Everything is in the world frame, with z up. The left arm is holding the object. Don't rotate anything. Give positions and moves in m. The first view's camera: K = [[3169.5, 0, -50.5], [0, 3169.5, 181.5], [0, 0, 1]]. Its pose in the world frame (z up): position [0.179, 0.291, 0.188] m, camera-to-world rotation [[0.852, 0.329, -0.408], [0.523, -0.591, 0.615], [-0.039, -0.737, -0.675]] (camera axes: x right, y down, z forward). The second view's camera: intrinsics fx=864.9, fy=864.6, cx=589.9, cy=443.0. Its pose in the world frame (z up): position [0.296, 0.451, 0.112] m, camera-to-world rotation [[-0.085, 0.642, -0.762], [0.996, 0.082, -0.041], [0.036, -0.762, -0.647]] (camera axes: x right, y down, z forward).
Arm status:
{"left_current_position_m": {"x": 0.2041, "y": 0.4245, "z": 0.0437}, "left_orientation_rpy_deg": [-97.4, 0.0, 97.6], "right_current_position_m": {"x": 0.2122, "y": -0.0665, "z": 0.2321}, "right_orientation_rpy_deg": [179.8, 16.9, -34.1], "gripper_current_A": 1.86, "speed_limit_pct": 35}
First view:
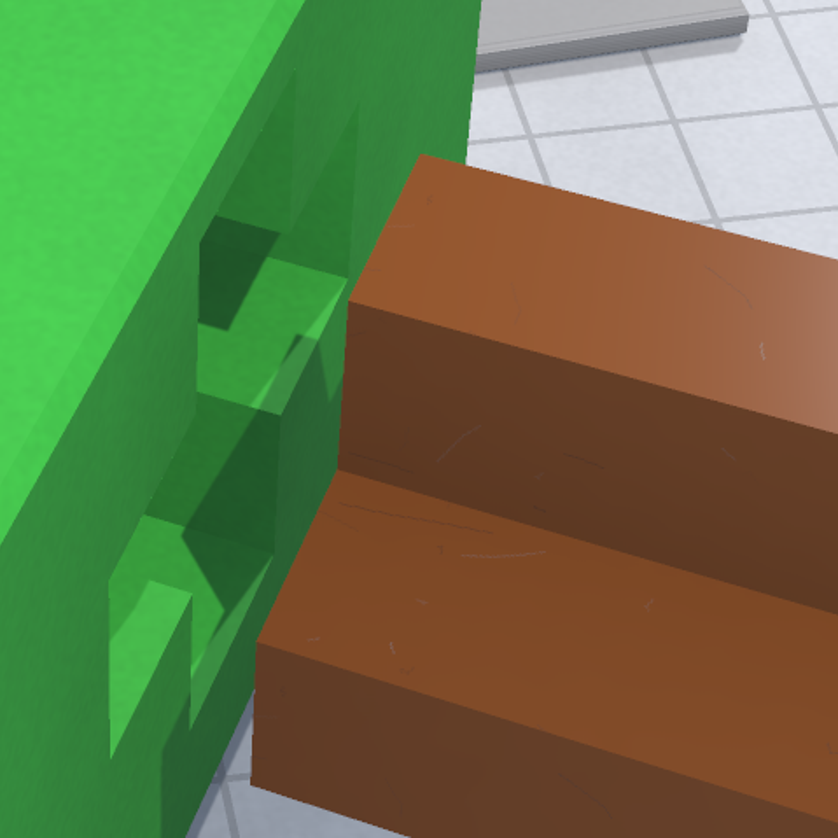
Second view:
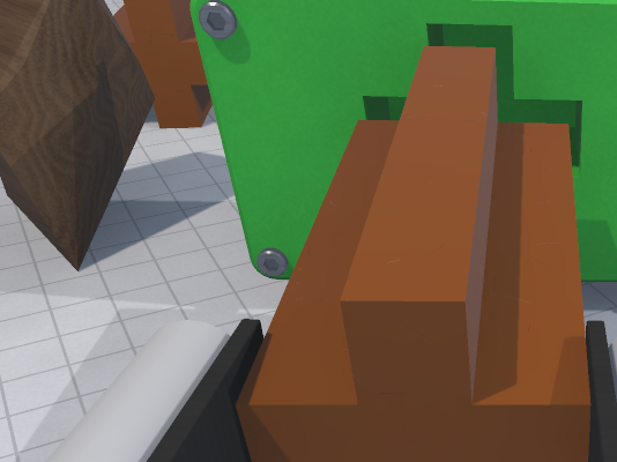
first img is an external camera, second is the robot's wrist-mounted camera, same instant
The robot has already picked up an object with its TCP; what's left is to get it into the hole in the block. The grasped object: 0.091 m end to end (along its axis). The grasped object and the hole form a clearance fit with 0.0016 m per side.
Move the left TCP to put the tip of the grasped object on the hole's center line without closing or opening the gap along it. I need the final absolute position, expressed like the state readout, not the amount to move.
{"x": 0.2039, "y": 0.4259, "z": 0.0437}
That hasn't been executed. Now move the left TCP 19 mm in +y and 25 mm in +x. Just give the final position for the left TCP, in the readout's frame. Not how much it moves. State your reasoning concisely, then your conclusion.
Now at {"x": 0.2041, "y": 0.4245, "z": 0.0437}
Move by {"x": 0.0250, "y": 0.0190, "z": 0.0000}
x: 0.2041 + 0.0250 = 0.2291
y: 0.4245 + 0.0190 = 0.4435
z: 0.0437 + 0.0000 = 0.0437
So: {"x": 0.2291, "y": 0.4435, "z": 0.0437}
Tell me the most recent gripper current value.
1.86 A
